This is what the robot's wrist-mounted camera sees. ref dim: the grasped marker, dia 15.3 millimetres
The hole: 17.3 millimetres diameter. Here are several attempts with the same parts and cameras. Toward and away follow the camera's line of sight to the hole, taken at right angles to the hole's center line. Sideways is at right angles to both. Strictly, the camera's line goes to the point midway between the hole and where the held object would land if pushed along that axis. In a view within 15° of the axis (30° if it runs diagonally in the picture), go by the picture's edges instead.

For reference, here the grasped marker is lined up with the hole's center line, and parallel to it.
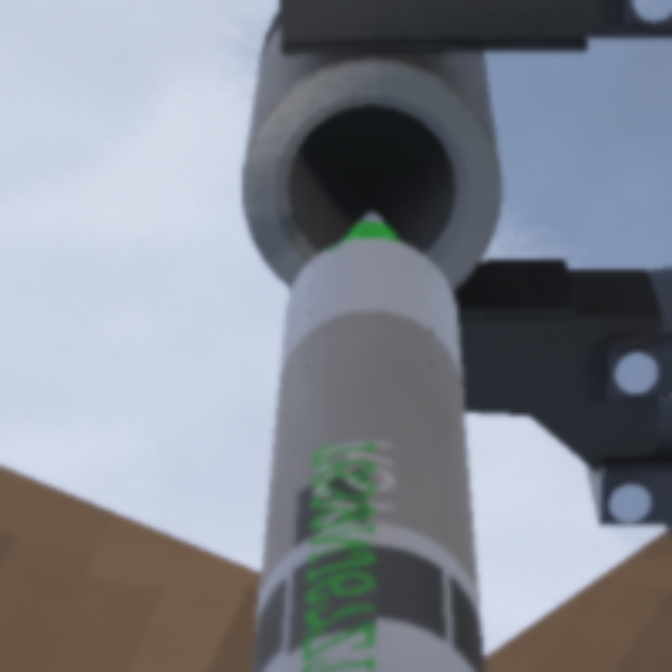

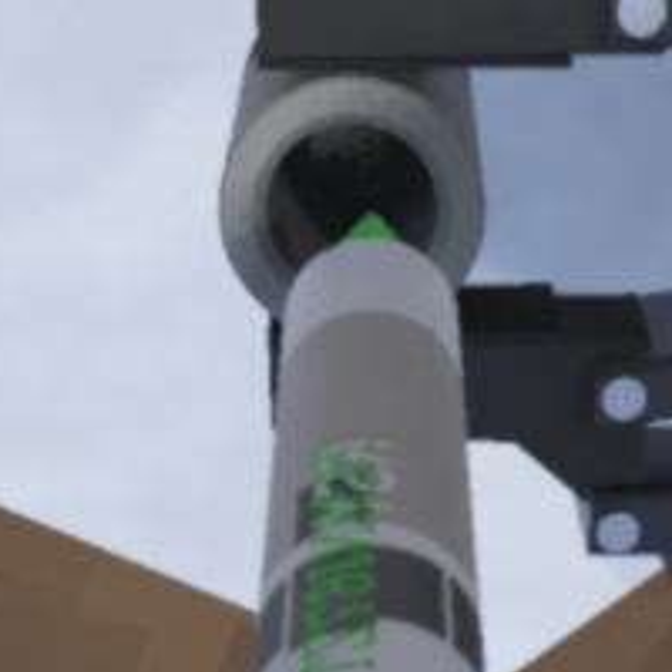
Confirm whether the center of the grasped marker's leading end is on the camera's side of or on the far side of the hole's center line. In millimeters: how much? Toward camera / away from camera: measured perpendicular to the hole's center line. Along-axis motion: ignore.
0.2 mm to the far side

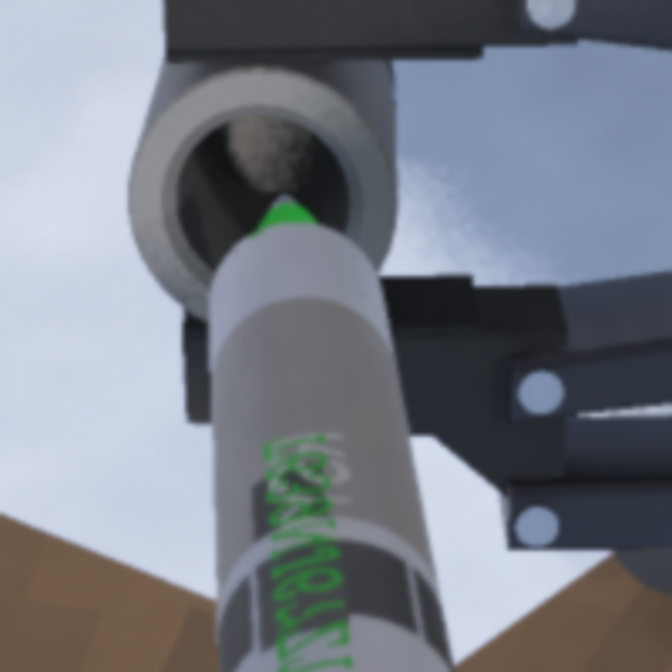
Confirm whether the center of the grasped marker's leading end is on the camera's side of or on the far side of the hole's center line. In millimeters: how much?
0.8 mm to the camera's side

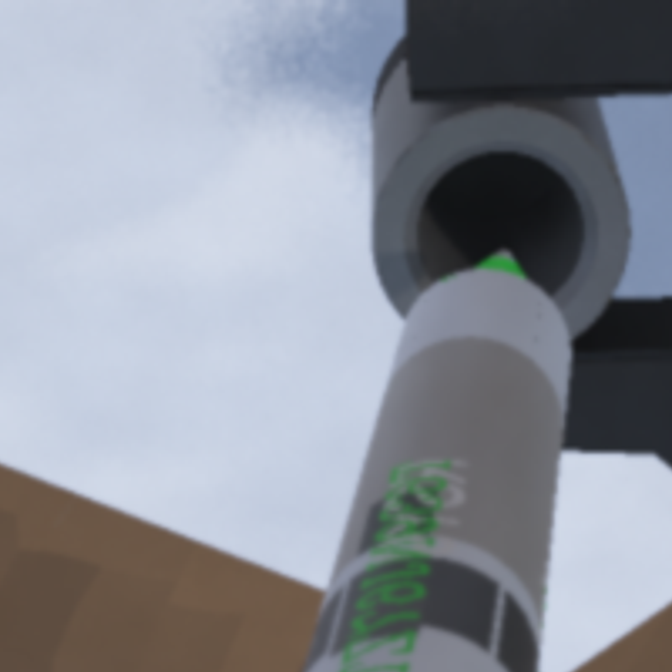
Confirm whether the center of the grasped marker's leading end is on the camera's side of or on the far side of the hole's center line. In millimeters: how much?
0.6 mm to the camera's side

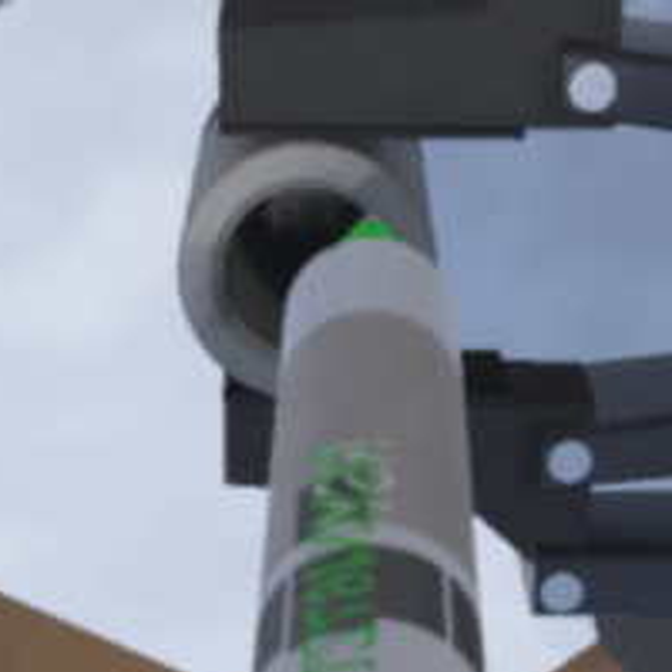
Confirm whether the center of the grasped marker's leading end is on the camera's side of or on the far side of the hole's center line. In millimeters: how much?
6.8 mm to the camera's side

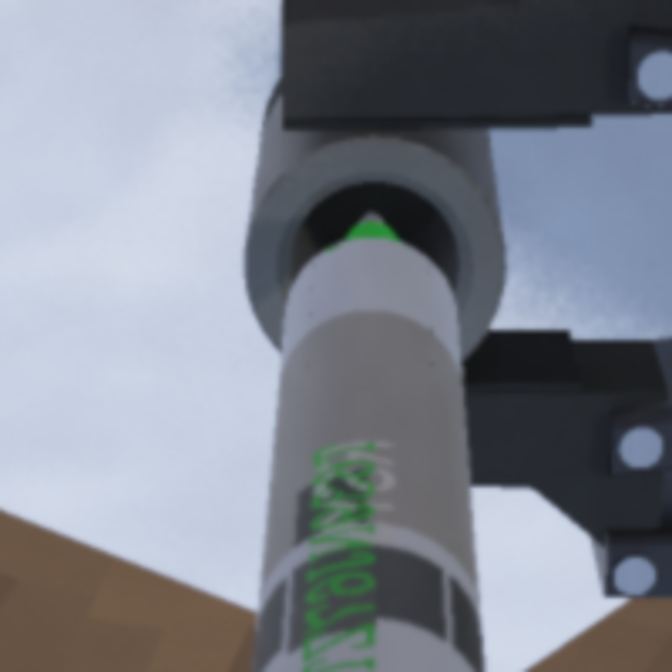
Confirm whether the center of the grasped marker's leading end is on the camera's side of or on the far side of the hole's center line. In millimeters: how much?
6.0 mm to the camera's side

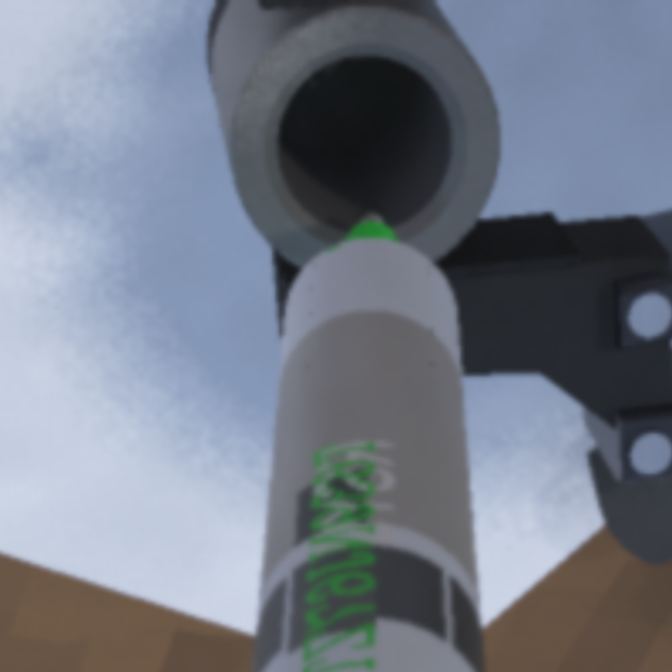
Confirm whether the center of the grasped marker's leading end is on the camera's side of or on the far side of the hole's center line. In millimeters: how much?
6.6 mm to the far side

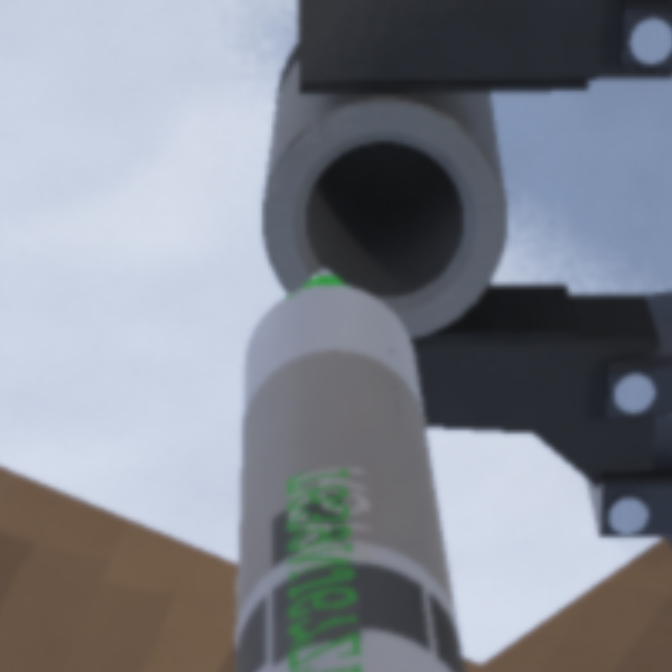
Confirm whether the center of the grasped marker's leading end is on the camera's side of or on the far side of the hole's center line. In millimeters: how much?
1.4 mm to the camera's side
